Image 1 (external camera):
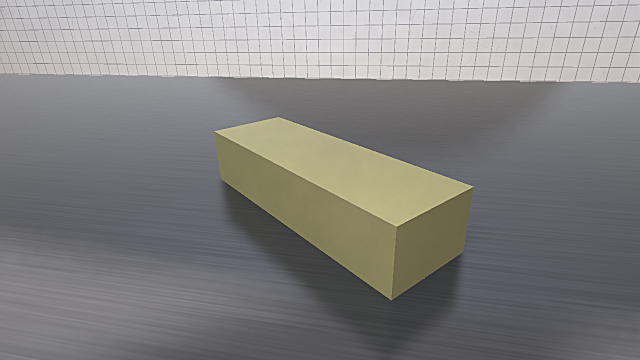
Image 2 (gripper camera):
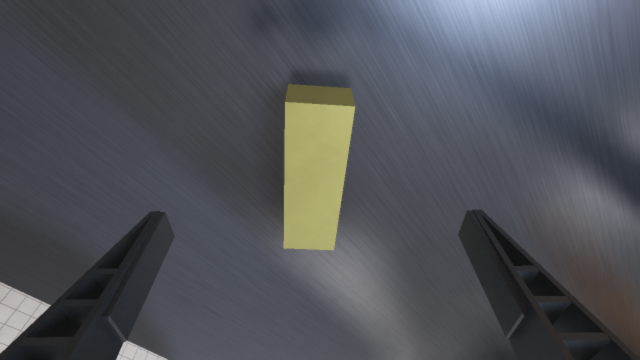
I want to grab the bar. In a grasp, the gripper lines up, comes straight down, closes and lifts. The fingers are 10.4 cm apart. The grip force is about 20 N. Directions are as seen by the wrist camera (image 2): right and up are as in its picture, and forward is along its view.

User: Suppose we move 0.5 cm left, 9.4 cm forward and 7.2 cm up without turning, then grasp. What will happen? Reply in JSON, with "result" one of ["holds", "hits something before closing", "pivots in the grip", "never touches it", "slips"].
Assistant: {"result": "holds"}

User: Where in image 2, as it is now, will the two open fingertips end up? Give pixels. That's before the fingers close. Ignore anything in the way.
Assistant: (230, 92) and (391, 92)

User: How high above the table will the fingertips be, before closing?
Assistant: 1.5 cm

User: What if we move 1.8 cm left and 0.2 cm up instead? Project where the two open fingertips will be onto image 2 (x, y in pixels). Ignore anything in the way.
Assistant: (119, 219) and (410, 217)

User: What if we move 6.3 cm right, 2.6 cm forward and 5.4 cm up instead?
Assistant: (342, 91) and (578, 91)

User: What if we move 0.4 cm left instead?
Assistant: (159, 223) and (450, 222)

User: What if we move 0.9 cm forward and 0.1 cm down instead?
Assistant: (181, 224) and (451, 222)

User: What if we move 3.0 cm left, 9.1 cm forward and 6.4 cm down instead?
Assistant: (188, 306) and (352, 305)

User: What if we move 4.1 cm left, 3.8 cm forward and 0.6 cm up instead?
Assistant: (121, 200) and (341, 199)

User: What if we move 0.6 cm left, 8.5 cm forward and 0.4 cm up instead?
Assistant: (224, 198) and (392, 197)
